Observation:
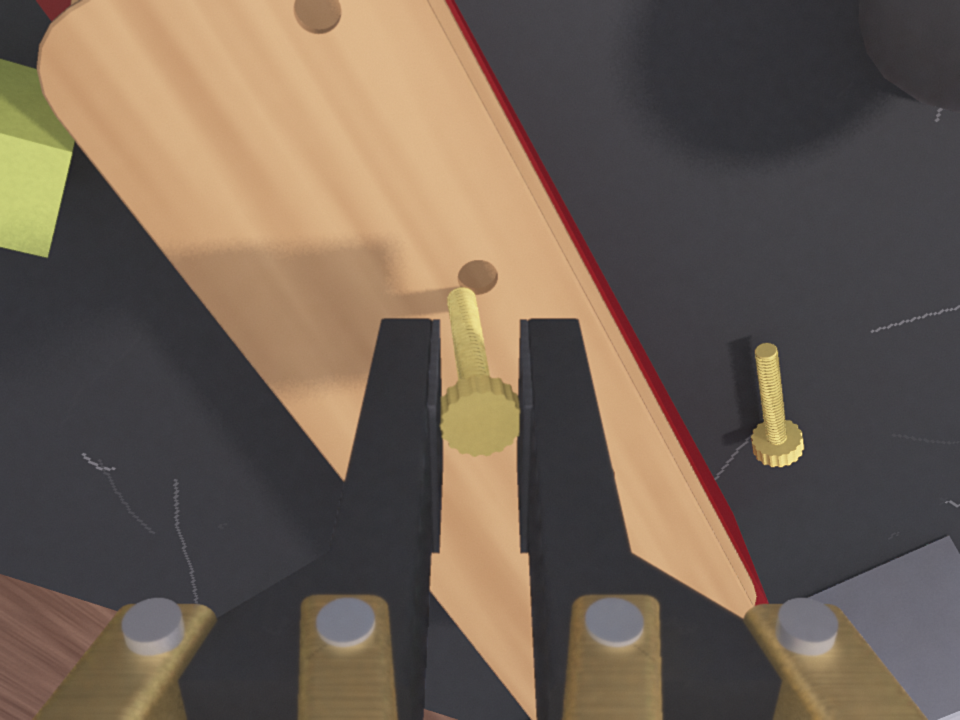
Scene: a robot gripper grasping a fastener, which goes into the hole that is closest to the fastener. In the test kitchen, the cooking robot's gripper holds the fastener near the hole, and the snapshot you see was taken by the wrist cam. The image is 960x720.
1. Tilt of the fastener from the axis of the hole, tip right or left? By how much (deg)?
1 degree left
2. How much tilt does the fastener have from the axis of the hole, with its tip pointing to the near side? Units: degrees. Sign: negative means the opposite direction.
0
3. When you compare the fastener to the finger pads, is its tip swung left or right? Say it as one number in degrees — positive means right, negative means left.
-6
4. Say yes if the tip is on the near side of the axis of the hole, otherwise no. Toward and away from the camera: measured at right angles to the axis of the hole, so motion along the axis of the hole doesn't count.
No
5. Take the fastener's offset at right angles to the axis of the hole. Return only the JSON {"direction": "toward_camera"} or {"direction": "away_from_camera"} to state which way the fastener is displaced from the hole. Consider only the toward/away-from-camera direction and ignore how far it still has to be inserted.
{"direction": "away_from_camera"}
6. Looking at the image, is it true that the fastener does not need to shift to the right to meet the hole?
No
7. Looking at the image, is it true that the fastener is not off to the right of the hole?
Yes
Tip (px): (461, 299)
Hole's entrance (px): (477, 277)
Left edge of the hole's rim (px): (457, 280)
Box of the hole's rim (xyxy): [457, 259, 498, 294]
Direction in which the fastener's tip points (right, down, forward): [-0.10, -0.57, 0.82]
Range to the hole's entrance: 15.1 cm
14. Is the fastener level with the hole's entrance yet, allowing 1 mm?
Yes
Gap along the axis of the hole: 0 mm
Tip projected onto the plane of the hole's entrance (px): (461, 298)
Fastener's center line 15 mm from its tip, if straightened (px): (468, 362)
